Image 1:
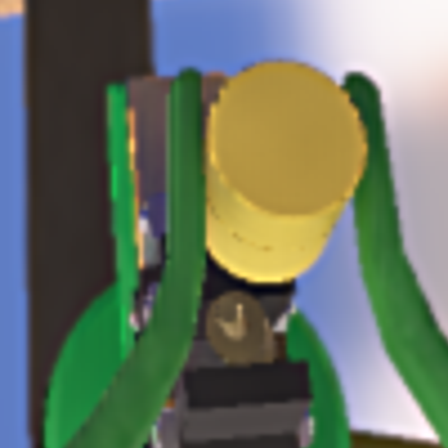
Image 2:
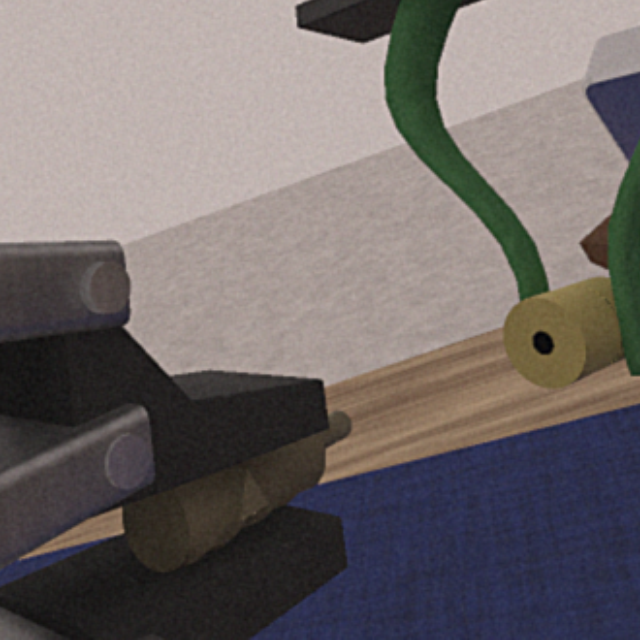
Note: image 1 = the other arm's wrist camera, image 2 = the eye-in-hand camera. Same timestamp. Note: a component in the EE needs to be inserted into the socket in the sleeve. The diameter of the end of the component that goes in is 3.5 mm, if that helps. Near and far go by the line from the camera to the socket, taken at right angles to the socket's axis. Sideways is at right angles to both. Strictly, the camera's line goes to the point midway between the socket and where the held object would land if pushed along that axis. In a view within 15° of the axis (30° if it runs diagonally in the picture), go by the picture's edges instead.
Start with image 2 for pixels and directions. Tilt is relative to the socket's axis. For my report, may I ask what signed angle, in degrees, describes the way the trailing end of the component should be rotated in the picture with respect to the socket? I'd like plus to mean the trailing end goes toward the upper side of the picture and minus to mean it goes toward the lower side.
+3.7°
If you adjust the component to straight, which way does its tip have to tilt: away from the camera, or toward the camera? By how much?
Toward the camera, 10.2 degrees
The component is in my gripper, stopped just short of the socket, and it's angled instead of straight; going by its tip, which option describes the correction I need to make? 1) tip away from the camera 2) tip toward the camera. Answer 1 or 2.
2
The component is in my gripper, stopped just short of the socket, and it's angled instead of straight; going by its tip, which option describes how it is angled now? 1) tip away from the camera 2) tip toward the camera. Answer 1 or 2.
1
